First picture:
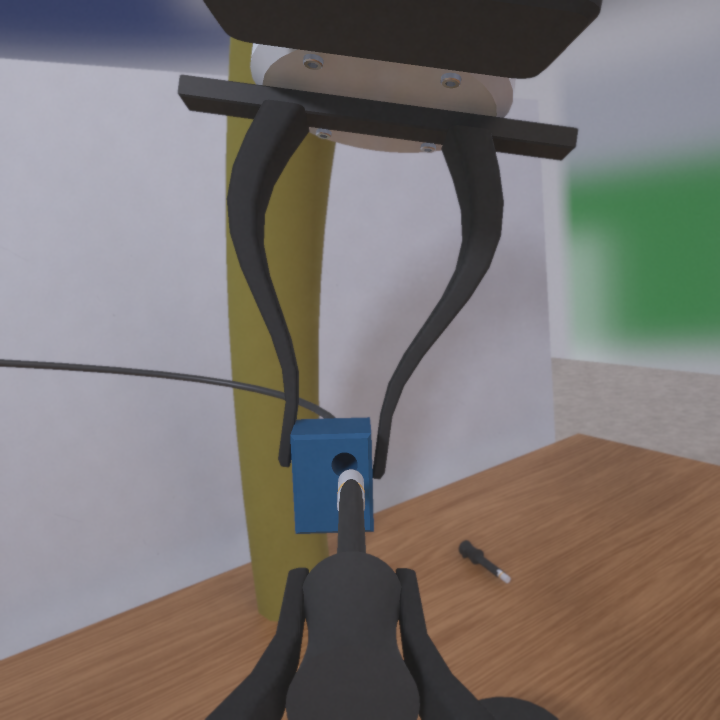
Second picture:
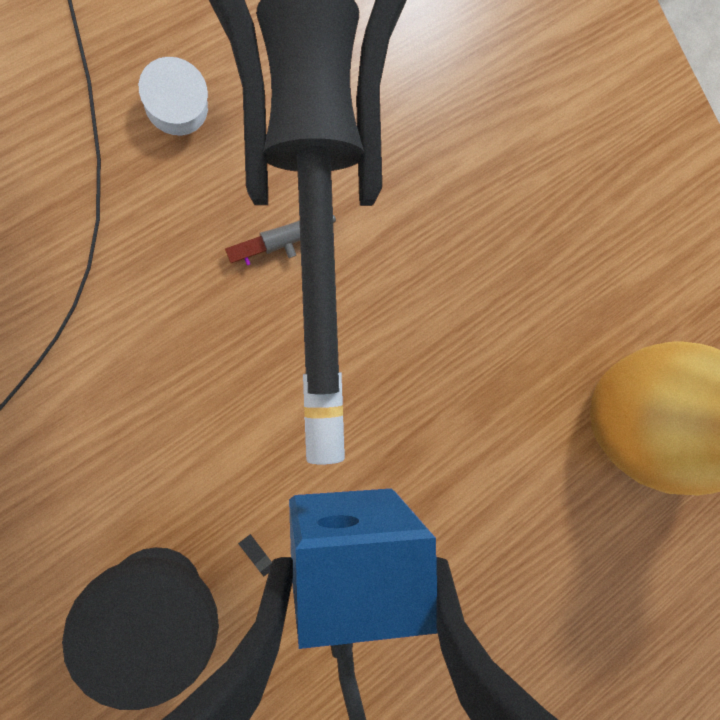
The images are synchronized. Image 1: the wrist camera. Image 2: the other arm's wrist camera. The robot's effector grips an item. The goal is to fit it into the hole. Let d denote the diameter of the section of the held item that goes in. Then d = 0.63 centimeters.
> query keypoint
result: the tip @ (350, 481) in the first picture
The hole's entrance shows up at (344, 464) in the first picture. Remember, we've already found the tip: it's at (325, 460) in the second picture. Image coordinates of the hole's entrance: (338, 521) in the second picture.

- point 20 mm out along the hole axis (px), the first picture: (343, 496)
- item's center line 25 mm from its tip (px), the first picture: (351, 528)
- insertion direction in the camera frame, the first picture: [-0.01, -0.18, 0.98]
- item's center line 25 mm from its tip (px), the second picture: (319, 307)
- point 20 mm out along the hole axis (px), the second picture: (334, 399)
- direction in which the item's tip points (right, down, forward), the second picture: [0.04, 1.00, 0.03]
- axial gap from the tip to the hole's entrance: 10.1 mm
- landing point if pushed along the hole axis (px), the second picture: (327, 521)
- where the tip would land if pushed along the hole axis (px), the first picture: (351, 466)

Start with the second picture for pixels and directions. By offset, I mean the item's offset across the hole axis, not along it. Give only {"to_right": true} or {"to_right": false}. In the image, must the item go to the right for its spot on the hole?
{"to_right": true}
